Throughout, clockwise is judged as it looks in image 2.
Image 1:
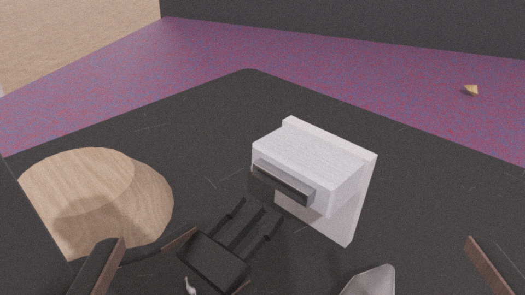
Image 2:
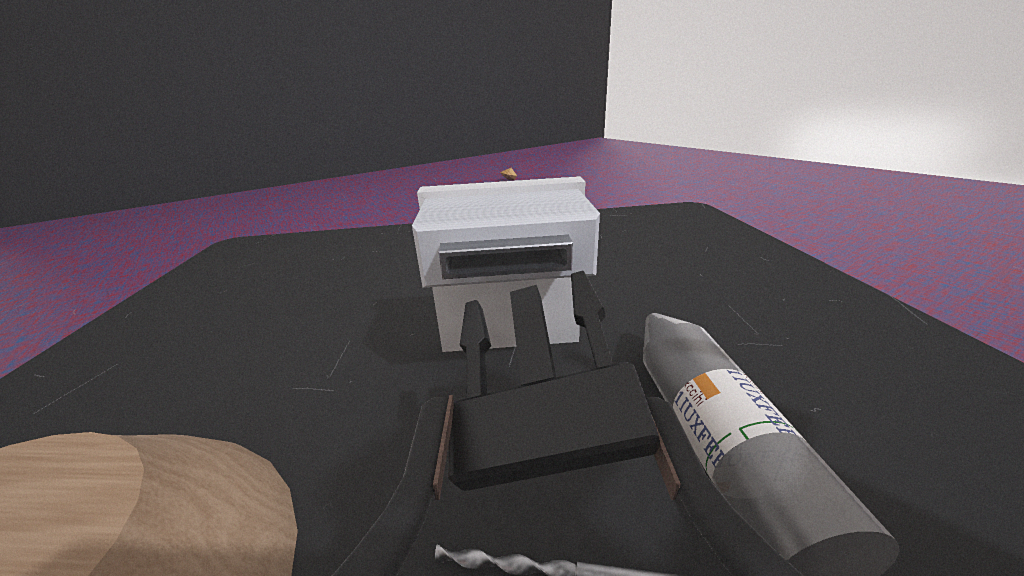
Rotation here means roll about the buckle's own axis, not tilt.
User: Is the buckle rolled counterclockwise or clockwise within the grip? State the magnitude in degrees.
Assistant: 17° counterclockwise
